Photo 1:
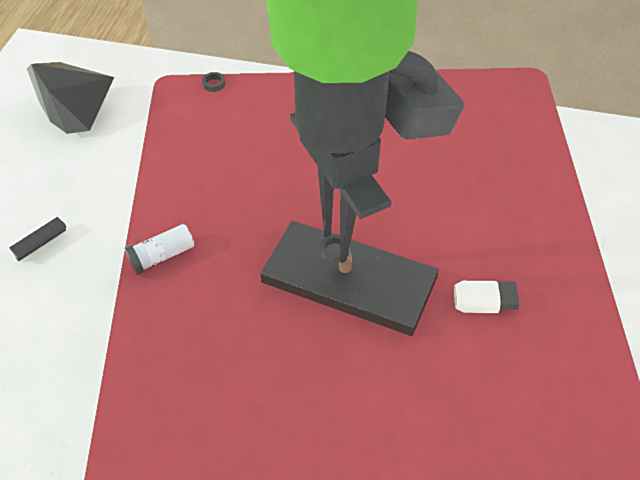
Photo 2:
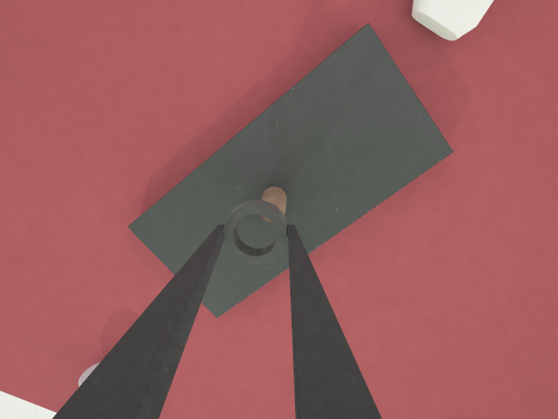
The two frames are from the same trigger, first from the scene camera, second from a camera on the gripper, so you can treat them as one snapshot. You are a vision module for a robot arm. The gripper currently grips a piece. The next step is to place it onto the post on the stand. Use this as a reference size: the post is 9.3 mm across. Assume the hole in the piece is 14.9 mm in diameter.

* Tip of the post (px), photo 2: (271, 211)
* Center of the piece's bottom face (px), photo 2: (257, 228)
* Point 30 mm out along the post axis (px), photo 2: (264, 247)
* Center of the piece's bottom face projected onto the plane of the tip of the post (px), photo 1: (335, 252)
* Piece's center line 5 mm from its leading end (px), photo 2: (255, 234)
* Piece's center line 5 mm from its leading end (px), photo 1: (334, 246)
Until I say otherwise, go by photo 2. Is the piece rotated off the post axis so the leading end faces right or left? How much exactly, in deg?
Right, 2 deg
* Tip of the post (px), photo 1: (345, 254)
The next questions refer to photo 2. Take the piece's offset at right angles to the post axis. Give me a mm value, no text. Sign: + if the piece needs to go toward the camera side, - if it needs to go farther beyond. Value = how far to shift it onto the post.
7
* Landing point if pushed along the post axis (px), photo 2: (257, 227)
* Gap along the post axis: 1 mm
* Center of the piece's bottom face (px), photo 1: (335, 251)
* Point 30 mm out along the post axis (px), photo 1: (346, 227)
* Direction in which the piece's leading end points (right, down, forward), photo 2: [0.08, -0.31, 0.95]
